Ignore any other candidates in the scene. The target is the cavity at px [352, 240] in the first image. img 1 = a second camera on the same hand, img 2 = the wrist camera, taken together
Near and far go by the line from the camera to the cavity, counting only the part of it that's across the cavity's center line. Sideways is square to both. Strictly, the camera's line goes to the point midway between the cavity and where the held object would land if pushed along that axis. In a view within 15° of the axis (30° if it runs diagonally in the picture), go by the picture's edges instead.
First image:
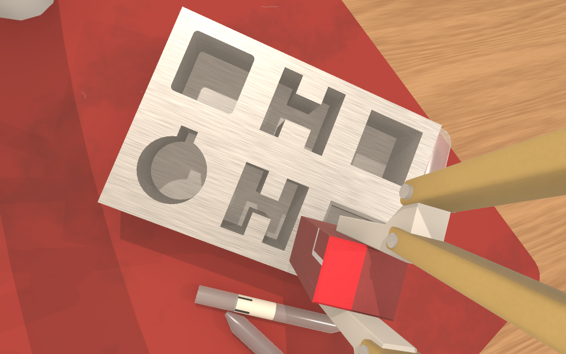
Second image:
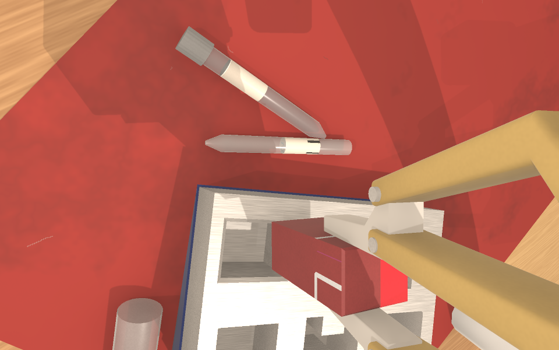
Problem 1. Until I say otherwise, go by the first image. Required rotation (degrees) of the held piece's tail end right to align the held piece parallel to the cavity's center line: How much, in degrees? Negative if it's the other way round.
+2
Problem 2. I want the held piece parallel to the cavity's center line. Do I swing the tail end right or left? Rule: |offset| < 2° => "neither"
neither
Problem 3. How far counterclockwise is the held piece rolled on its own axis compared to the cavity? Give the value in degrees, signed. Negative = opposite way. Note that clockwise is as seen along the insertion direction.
+7
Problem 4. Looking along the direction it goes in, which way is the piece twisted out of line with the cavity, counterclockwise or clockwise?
It's twisted 7° counterclockwise out of line.
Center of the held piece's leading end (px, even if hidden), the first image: x=322, y=245
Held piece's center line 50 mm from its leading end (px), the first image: x=353, y=271
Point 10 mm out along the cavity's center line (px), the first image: x=358, y=244
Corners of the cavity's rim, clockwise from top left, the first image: x=332, y=205, x=389, y=227, x=371, y=275, x=313, y=253
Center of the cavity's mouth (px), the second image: x=257, y=250
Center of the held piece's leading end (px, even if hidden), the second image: x=298, y=242
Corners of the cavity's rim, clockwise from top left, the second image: x=227, y=222, x=290, y=224, x=285, y=277, x=221, y=279
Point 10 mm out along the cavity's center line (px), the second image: x=264, y=255
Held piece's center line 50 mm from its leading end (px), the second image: x=360, y=269
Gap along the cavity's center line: 9.7 mm
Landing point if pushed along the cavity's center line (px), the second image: x=289, y=238
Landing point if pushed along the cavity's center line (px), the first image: x=318, y=241
